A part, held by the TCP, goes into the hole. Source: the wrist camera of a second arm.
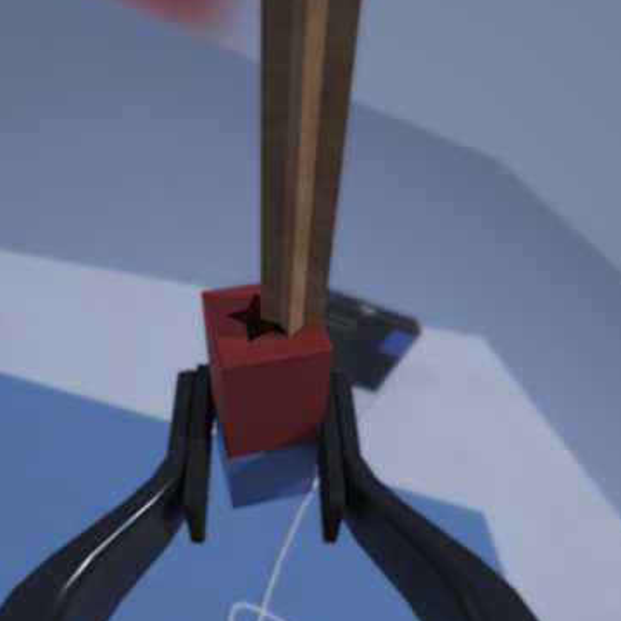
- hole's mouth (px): (263,317)
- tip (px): (293,314)
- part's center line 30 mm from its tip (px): (307,73)
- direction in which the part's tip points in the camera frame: [0.00, 0.63, 0.78]
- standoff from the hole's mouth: 0.0002 m
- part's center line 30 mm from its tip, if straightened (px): (307,74)
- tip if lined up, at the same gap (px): (263,316)
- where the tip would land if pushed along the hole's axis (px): (293,315)
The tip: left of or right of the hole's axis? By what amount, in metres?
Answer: right, 0.0039 m
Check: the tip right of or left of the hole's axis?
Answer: right
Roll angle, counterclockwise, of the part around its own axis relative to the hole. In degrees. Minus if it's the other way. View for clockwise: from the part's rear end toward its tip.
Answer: 14
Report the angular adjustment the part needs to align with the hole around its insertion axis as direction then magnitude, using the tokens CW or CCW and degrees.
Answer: CW 14
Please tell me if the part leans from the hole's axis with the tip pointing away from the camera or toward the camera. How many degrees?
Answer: 0°
